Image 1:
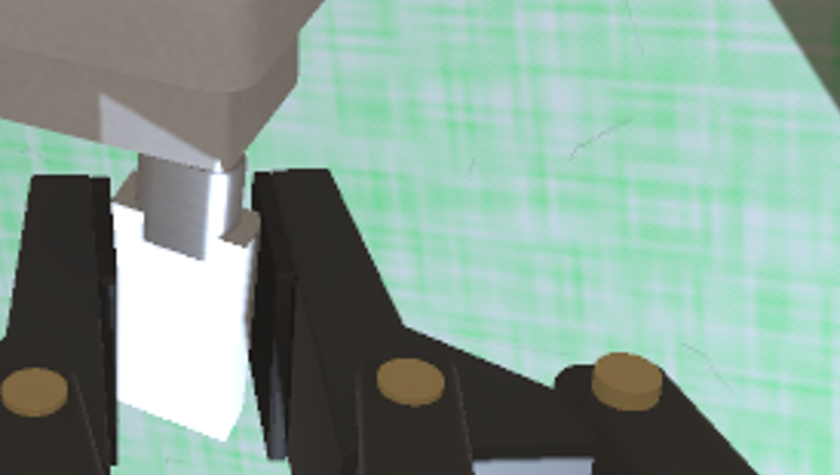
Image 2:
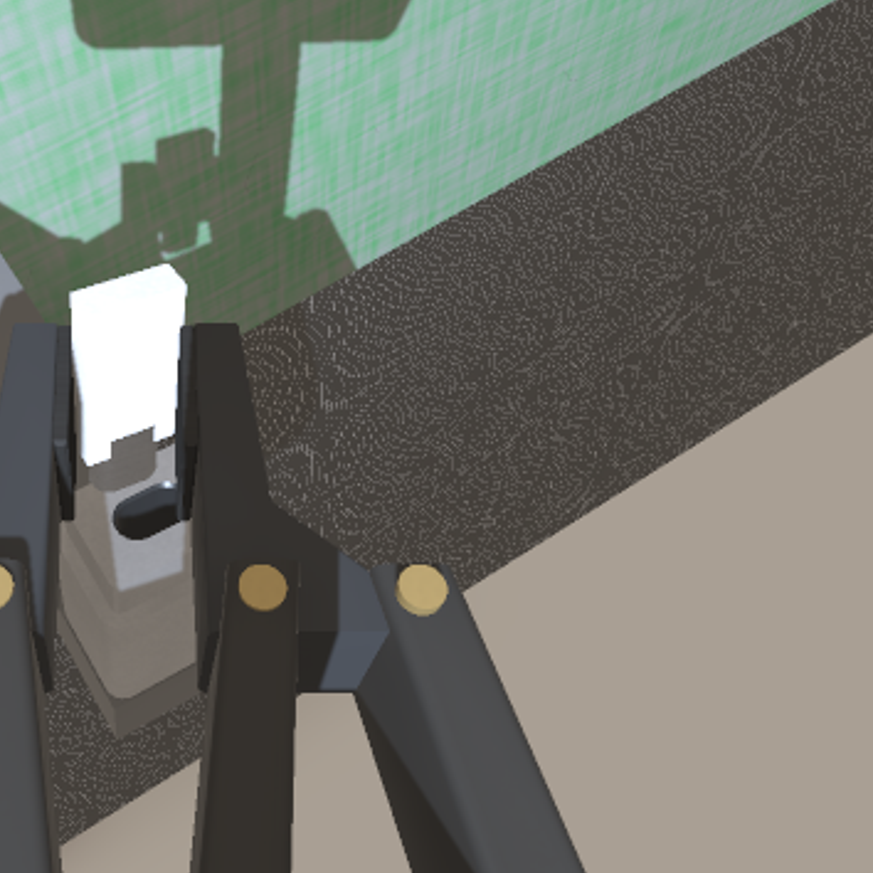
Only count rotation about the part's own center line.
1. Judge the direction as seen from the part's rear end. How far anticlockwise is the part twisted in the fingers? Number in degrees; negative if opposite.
+28
